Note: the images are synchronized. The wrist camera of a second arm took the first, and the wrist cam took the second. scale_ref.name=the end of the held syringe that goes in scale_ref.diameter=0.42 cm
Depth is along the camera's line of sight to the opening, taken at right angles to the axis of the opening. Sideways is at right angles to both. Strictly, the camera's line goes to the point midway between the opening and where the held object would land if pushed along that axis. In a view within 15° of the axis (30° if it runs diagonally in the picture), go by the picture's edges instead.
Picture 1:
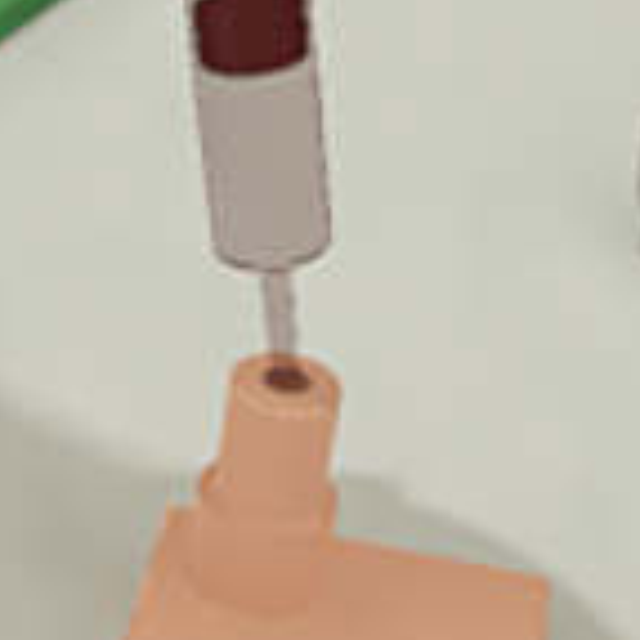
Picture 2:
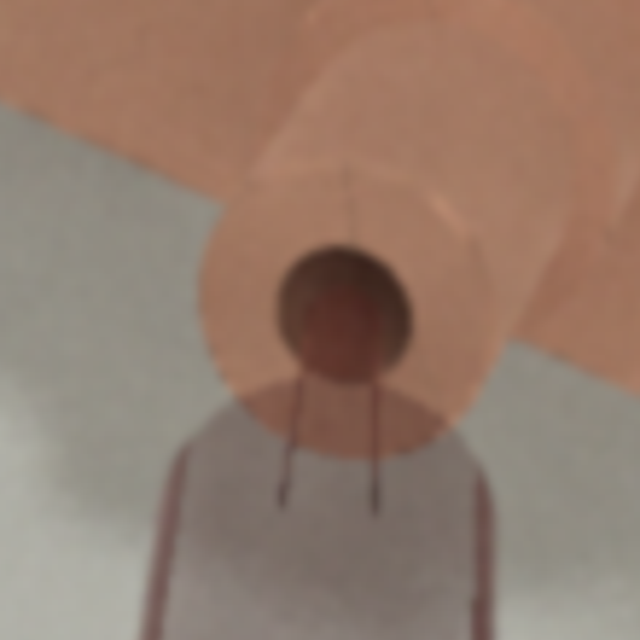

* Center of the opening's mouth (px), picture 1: (286, 380)
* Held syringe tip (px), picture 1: (286, 376)
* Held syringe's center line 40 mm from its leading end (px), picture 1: (255, 73)
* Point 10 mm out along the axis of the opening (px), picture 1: (298, 309)
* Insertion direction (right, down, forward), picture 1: [-0.10, 0.81, 0.57]
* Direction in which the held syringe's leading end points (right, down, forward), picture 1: [0.13, 0.82, 0.56]
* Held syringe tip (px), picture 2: (343, 321)
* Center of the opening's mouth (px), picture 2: (344, 316)
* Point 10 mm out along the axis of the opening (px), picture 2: (284, 414)
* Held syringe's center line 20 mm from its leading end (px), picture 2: (324, 554)
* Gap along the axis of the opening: 0.5 mm
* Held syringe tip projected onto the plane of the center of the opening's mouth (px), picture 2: (346, 316)
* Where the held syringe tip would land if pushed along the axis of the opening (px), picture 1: (285, 380)
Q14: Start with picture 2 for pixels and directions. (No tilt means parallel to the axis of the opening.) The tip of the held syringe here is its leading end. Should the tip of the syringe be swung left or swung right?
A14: It should be swung right.
